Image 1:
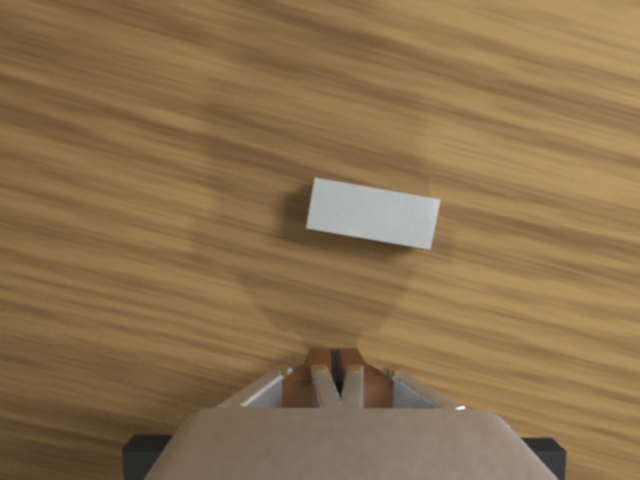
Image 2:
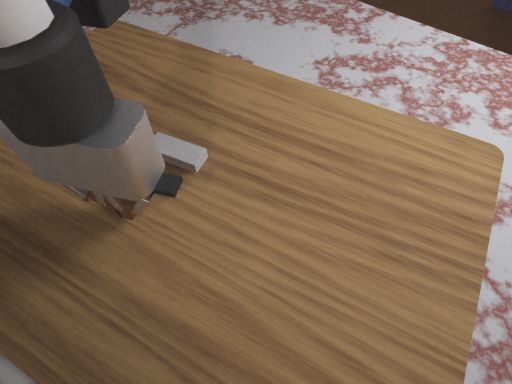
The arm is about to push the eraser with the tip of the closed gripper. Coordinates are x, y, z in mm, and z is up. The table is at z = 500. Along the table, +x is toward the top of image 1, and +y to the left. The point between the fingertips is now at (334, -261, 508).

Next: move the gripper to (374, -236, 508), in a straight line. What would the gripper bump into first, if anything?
Nothing

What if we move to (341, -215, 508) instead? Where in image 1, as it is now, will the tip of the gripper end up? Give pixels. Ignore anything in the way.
(238, 352)
